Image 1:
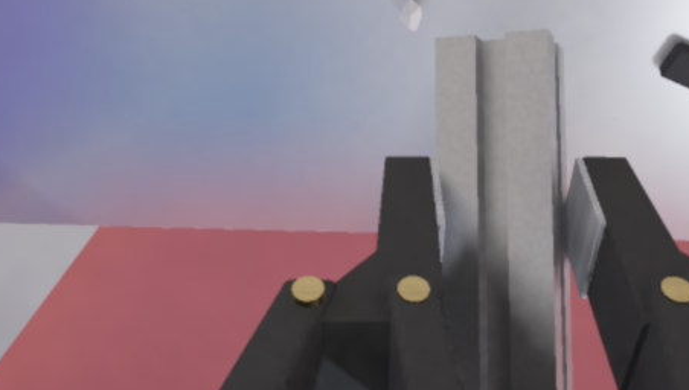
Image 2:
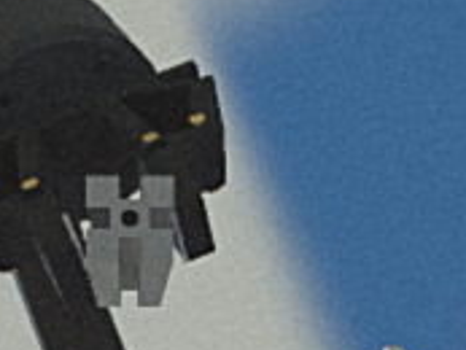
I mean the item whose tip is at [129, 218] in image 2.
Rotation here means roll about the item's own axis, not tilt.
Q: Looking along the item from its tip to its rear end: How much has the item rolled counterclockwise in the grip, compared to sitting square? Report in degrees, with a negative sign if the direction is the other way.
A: -22
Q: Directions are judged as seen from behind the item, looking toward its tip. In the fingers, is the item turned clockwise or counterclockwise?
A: counterclockwise
